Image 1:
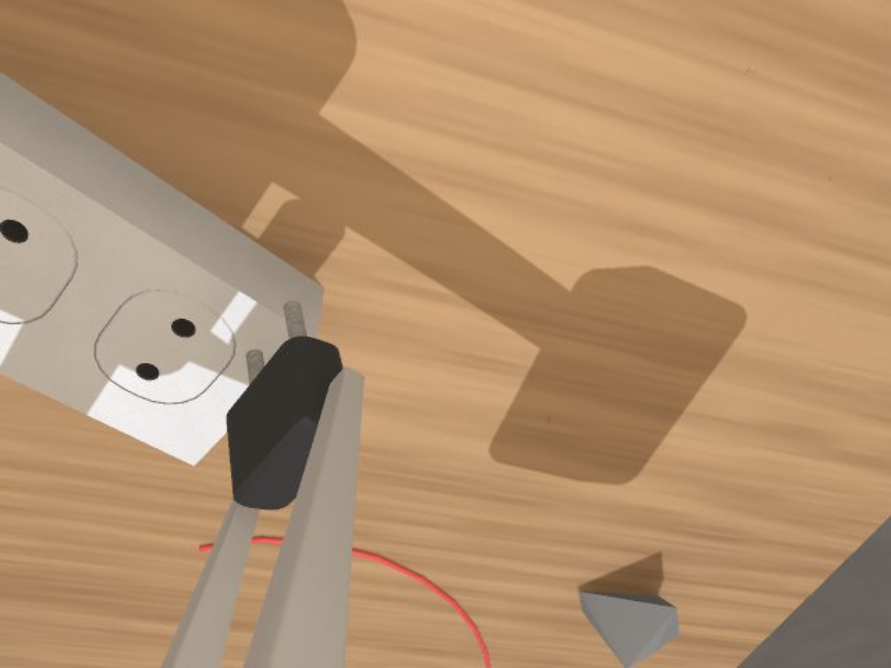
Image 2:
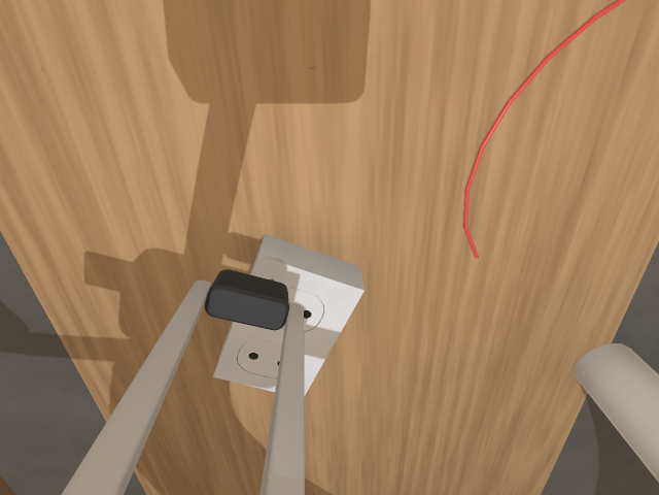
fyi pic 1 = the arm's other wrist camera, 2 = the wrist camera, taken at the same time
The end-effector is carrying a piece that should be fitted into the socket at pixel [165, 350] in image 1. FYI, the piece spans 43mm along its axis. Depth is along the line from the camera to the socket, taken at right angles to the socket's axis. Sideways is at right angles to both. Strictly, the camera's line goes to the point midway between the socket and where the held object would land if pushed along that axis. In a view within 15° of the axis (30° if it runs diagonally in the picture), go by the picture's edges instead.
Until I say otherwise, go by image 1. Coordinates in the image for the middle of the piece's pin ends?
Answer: [272, 330]
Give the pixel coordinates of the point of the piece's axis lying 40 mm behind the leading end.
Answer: [293, 458]
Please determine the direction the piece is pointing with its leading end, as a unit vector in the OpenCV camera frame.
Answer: [-0.29, -0.71, 0.64]
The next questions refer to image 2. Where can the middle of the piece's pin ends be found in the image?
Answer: [254, 278]
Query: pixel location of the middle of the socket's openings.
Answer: [291, 309]
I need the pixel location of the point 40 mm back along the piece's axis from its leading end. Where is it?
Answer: [248, 306]
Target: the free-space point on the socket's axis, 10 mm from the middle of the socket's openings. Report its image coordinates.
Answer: [290, 321]
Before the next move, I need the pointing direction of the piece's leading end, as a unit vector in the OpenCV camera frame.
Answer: [-0.15, -0.22, 0.96]
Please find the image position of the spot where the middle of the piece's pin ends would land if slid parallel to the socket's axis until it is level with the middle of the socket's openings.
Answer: [255, 273]
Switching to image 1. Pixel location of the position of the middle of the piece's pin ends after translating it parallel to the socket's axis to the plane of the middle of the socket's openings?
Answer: [275, 320]
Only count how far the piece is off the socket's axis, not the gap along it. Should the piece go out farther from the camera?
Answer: Yes
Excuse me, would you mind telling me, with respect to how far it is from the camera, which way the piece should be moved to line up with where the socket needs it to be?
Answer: Farther from the camera
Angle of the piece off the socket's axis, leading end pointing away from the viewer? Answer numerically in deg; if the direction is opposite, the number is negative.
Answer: -5
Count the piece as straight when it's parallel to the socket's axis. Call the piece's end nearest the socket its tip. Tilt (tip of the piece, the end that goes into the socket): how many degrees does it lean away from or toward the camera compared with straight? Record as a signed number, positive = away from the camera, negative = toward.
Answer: -5°
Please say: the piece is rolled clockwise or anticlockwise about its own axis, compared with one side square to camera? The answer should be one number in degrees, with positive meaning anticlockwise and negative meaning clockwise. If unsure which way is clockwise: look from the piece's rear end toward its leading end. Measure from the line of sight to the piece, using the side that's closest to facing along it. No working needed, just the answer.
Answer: -36
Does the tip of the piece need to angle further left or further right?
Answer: Further right
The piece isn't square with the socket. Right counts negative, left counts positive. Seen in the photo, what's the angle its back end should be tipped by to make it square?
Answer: 16°
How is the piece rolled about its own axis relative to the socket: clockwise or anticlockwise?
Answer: anticlockwise
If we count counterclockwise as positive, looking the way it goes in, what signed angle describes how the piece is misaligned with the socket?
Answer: 4°
